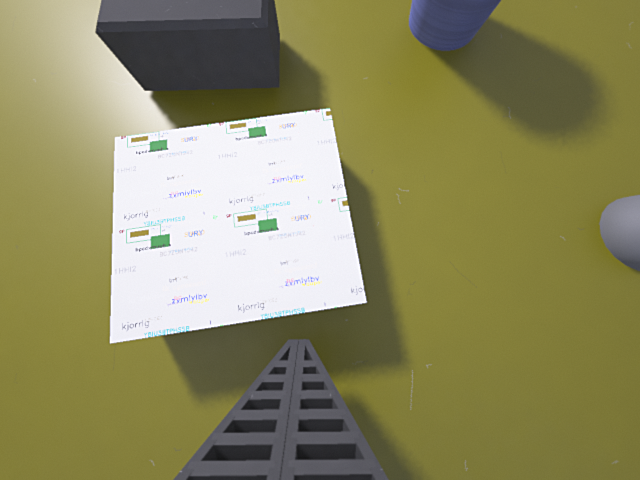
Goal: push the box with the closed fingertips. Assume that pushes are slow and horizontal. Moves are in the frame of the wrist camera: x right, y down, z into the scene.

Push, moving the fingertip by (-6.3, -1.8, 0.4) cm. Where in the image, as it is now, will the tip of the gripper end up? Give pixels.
(162, 302)

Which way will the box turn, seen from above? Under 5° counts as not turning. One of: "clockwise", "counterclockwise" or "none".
clockwise
